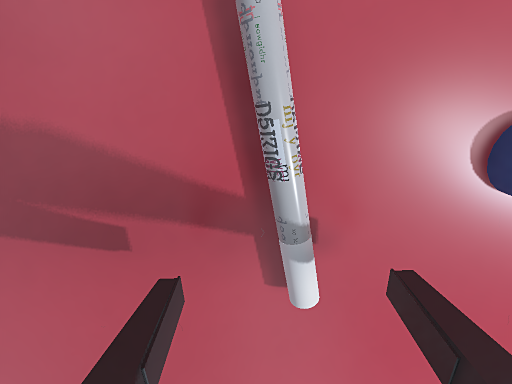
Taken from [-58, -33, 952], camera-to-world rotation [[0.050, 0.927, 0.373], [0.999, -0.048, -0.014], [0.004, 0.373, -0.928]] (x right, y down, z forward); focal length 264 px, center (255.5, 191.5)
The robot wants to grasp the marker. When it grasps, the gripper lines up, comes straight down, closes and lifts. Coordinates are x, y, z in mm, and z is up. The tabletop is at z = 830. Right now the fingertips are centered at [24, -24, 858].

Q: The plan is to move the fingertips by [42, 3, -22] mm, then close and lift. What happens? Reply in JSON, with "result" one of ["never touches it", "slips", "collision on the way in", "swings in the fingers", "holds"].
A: {"result": "never touches it"}

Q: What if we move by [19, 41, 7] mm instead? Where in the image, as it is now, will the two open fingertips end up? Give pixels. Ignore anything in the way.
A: [277, 330] and [483, 323]
